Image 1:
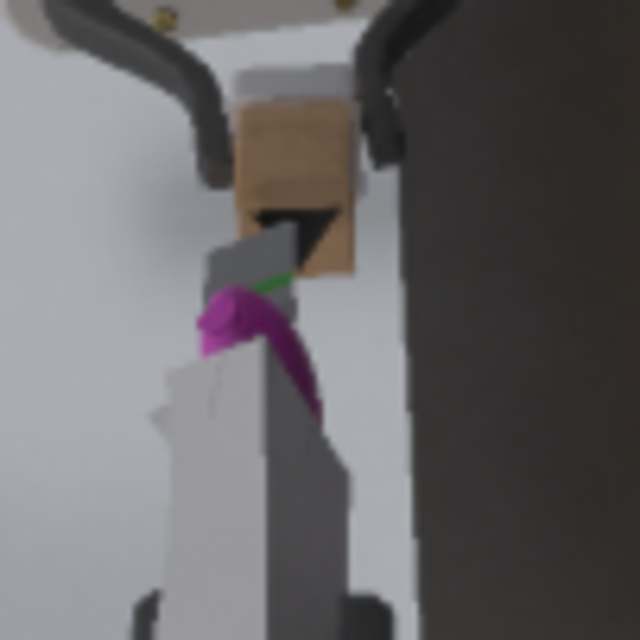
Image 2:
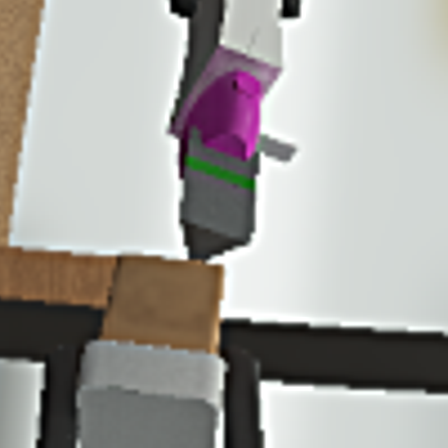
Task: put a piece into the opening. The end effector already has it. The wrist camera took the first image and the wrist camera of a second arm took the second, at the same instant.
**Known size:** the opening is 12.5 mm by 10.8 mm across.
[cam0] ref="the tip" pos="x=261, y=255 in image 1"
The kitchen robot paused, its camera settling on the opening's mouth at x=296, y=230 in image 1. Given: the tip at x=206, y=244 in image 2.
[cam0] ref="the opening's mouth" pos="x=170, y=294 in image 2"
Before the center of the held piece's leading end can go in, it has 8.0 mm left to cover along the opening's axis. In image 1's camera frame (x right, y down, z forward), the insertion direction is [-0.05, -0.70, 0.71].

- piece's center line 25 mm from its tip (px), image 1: x=261, y=391
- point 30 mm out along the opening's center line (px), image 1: x=296, y=396
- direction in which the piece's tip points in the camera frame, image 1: [-0.07, -0.66, 0.75]
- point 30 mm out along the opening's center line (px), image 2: x=194, y=154
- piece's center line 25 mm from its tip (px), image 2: x=220, y=126
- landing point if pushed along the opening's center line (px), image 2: x=200, y=285
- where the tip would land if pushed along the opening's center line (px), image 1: x=262, y=215
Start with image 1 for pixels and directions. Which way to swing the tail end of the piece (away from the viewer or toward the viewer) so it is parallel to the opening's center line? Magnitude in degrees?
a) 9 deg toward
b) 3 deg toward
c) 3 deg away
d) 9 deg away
c
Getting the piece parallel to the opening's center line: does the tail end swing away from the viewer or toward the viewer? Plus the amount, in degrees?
3 deg away
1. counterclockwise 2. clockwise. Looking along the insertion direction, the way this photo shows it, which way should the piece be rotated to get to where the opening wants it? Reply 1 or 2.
2
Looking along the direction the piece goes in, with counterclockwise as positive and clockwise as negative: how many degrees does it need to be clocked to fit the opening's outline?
-21°
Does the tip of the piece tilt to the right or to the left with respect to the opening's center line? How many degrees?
1 deg left
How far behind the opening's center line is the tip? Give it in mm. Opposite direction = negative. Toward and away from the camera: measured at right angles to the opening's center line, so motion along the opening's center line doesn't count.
-2.5
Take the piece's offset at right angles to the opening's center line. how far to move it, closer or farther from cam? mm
farther, 2.5 mm
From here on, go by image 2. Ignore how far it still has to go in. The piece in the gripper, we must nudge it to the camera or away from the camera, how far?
Away from the camera, 3.1 mm.
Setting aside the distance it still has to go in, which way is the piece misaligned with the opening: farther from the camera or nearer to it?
Nearer
